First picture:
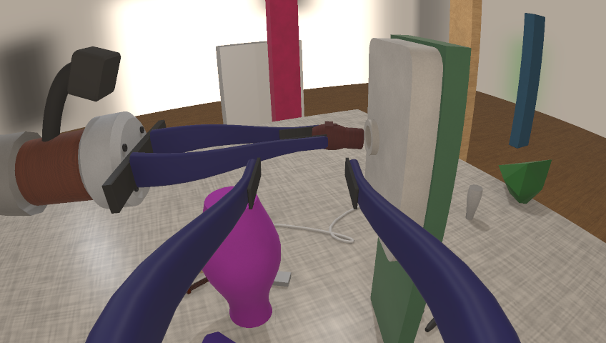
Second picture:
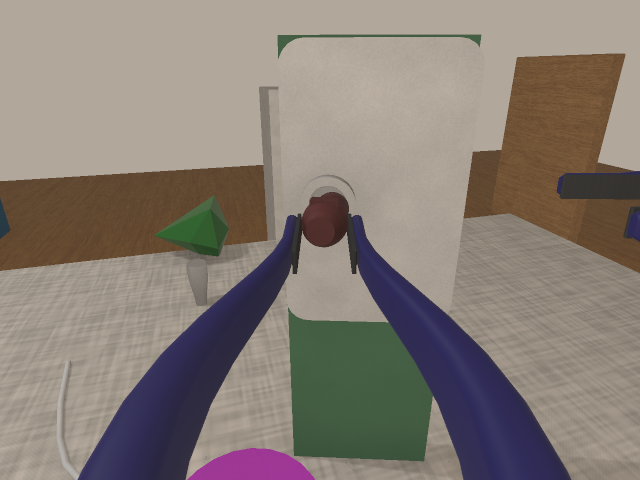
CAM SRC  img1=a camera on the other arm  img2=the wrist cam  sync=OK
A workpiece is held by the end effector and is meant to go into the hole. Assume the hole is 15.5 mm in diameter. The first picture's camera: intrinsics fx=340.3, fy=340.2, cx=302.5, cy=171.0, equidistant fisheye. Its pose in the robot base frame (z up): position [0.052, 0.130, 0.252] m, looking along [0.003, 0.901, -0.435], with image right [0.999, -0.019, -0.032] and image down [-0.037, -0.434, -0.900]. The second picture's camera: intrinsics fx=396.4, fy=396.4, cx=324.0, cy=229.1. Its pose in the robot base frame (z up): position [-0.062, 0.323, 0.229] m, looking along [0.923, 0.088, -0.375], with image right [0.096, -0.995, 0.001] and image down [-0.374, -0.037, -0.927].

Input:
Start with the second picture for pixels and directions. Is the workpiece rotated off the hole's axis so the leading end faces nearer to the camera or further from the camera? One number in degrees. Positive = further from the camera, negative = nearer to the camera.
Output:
+4.1
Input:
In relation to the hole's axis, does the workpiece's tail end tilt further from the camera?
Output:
no
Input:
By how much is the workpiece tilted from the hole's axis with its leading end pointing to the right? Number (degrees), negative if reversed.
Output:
+6.3
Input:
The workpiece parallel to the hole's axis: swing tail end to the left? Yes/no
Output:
no
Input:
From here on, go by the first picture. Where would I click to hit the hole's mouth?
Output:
[368, 137]
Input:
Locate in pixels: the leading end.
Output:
[362, 138]
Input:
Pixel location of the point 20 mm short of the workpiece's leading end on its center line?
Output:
[331, 136]
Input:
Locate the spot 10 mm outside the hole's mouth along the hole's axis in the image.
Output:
[353, 138]
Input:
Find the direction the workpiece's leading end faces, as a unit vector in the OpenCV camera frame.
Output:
[1.00, 0.06, -0.01]
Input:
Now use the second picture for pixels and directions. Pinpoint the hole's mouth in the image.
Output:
[327, 204]
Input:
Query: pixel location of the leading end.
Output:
[332, 207]
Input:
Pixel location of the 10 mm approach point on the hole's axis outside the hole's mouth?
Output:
[327, 212]
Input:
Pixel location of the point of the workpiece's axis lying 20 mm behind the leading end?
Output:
[325, 221]
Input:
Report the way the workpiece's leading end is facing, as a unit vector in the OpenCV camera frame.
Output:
[0.15, -0.30, 0.94]
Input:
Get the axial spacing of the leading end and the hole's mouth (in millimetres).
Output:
4
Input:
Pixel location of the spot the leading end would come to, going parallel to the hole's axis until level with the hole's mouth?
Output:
[333, 204]
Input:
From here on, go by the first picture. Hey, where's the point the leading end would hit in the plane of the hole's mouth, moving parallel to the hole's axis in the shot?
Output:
[368, 138]
